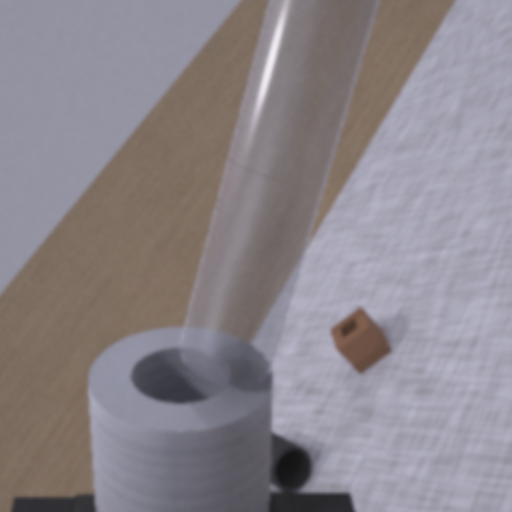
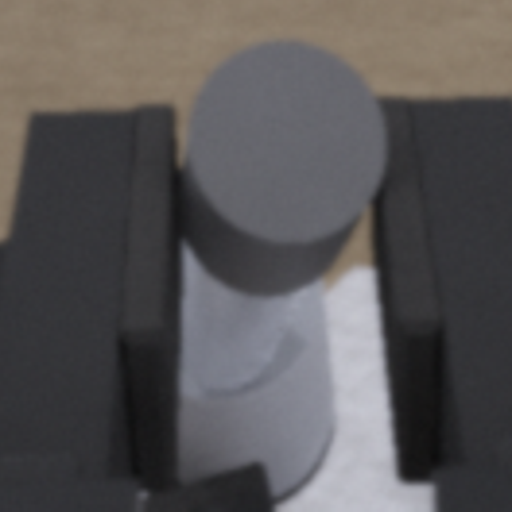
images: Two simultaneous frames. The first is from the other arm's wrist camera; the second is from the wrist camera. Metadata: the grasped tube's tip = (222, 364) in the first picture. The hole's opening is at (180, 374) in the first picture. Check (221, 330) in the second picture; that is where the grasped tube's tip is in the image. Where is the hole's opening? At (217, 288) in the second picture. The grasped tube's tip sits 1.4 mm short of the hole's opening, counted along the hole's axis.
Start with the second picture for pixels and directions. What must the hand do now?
Tilt the grasped tube's back end 6 deg to the left and 14 deg away from the viewer, pivoting on its tip. Move the grasped tube 4 mm away from the viewer. Then guide it straight in.
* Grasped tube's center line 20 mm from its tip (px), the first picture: (272, 186)
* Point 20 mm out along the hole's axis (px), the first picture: (178, 199)
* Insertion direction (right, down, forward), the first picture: [0.01, 0.94, 0.35]
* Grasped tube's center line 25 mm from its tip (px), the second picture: (243, 267)
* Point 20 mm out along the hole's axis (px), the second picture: (195, 184)
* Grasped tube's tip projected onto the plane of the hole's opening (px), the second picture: (223, 337)
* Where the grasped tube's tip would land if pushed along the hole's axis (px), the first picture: (222, 376)

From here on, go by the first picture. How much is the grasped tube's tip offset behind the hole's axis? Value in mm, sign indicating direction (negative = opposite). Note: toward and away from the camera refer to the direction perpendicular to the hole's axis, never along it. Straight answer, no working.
0

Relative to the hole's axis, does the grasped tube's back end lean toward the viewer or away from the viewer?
Away

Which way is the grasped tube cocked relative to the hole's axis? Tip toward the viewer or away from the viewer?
Toward

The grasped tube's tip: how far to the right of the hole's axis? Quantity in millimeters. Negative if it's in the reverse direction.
4

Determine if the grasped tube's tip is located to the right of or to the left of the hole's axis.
Right
